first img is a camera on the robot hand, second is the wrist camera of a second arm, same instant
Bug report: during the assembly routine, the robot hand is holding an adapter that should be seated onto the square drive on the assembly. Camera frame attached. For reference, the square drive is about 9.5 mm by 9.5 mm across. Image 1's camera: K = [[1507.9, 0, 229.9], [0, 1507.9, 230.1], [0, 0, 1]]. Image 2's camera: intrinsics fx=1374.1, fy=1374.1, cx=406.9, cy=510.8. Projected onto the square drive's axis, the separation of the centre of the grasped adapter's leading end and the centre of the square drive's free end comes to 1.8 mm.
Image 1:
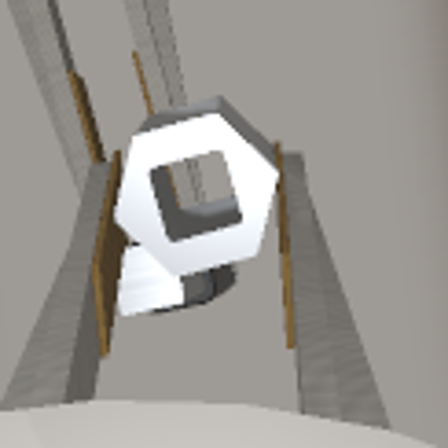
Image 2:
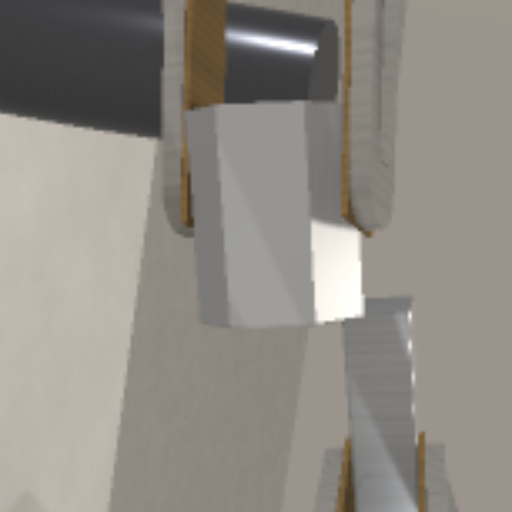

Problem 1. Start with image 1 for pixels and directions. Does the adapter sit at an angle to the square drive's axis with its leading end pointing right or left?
Left
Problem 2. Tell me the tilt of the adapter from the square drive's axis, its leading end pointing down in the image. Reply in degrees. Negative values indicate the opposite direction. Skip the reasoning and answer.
-10
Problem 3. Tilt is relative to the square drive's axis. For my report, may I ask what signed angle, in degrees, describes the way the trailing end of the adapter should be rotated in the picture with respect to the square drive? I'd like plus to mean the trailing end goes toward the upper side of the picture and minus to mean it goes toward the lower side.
+10°
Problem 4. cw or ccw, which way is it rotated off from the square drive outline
ccw
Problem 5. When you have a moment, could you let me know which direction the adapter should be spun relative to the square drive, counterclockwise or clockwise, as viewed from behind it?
Clockwise
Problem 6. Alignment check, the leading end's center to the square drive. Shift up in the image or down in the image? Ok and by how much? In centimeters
Down, 1.57 cm
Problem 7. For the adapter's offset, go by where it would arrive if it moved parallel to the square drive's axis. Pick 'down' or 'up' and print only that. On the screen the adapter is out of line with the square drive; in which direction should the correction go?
down
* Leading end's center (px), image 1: (202, 168)
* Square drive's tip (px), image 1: (146, 277)
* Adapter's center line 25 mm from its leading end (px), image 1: (196, 193)
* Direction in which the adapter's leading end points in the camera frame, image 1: [0.01, -0.17, 0.99]
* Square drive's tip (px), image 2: (377, 305)
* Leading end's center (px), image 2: (281, 321)
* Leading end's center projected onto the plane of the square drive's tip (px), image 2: (282, 334)
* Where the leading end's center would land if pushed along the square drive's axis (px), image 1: (203, 168)
